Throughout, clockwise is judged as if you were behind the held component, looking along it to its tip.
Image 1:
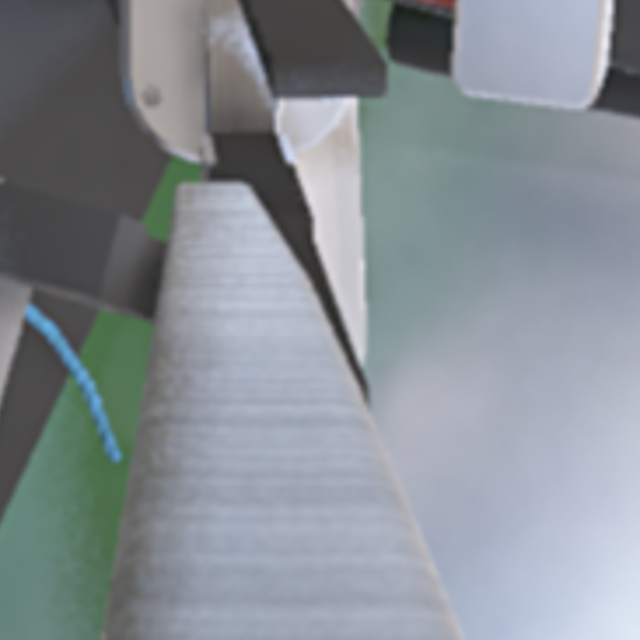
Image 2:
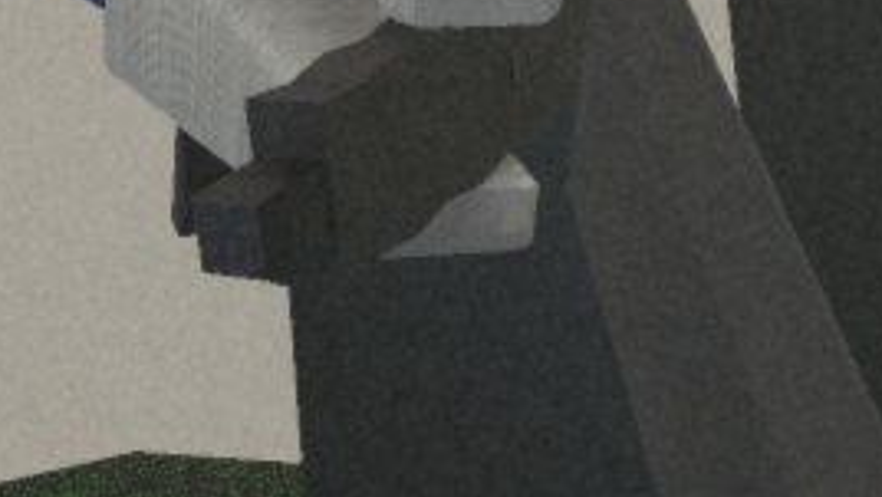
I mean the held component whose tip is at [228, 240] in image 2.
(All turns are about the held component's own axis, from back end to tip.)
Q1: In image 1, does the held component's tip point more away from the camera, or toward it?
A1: away
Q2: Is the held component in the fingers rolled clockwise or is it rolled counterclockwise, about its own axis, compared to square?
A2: clockwise
